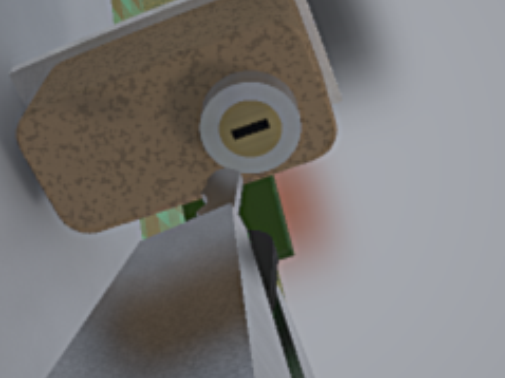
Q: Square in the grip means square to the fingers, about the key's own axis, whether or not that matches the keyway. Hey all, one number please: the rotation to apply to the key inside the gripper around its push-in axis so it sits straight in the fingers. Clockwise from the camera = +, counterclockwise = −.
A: -9°

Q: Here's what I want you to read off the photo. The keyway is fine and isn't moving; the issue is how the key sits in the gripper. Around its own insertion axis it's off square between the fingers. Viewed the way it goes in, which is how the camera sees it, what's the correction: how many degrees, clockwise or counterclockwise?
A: 9 degrees counterclockwise

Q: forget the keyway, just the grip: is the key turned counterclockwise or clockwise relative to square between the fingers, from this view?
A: clockwise

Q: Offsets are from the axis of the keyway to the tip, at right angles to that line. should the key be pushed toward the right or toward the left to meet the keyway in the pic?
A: toward the right

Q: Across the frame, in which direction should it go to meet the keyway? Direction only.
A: right

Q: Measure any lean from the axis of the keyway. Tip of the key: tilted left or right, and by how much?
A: Right by 4°

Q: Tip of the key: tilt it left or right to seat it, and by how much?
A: Left by 4°

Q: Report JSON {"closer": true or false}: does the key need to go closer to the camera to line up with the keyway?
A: {"closer": true}

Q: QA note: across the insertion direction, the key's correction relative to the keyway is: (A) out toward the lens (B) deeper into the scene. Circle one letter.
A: A
